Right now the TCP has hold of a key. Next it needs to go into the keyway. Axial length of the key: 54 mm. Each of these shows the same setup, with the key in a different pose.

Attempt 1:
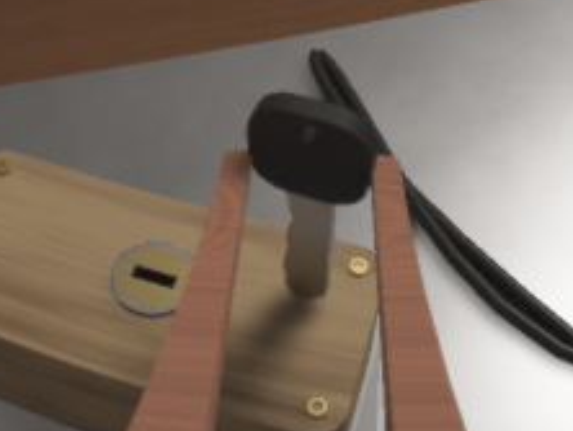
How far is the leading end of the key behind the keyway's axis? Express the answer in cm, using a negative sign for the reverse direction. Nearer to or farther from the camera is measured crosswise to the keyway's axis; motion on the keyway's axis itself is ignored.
-0.62
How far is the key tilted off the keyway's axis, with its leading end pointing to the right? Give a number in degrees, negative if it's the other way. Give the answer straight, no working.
0
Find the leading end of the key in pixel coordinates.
(305, 292)
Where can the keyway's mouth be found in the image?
(154, 276)
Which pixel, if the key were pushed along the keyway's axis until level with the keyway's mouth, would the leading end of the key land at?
(305, 292)

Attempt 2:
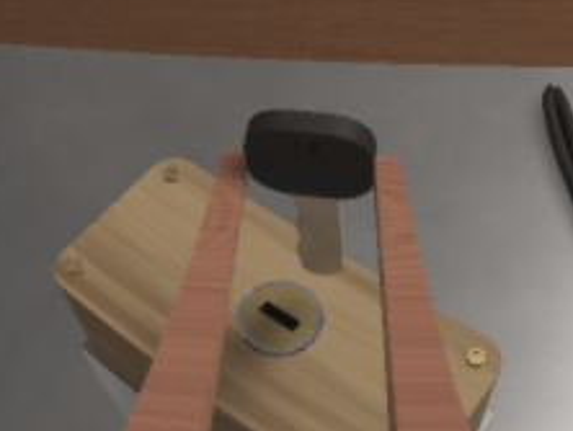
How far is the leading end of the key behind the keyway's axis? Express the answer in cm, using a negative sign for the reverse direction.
+0.45
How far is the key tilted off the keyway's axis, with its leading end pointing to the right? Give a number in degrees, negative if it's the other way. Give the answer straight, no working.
+1
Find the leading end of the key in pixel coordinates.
(322, 269)
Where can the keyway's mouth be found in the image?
(279, 316)
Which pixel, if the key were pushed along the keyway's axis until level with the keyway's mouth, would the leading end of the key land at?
(323, 292)

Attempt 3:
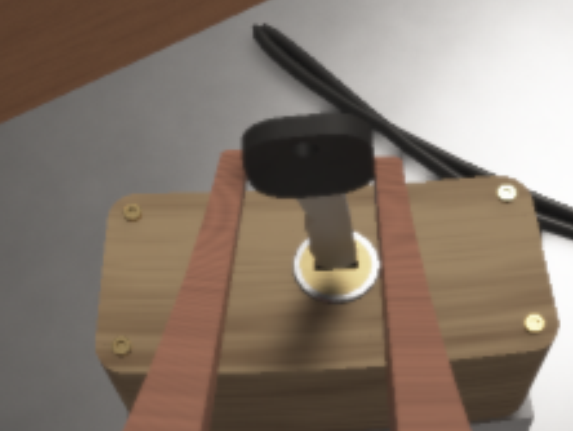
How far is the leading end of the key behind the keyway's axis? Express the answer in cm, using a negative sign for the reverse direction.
-0.17
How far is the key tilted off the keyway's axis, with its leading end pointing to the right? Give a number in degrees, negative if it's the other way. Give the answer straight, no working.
+6
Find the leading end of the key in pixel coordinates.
(336, 262)
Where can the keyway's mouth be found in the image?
(336, 264)
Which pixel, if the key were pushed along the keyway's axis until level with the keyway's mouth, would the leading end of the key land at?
(336, 271)

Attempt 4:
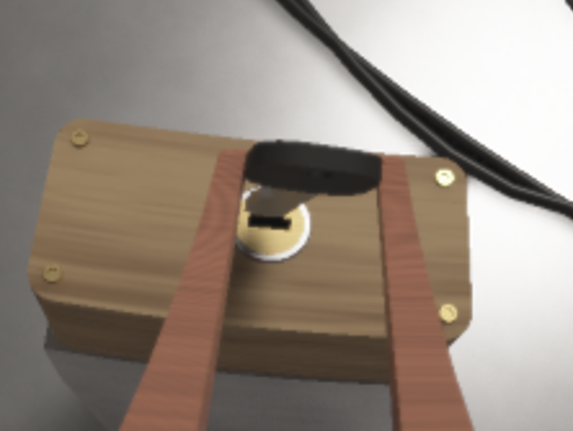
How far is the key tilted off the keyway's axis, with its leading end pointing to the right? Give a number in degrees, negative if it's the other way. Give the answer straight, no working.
-9
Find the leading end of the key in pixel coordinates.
(260, 209)
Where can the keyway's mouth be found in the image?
(269, 222)
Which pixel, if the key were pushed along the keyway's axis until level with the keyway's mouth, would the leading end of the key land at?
(258, 220)
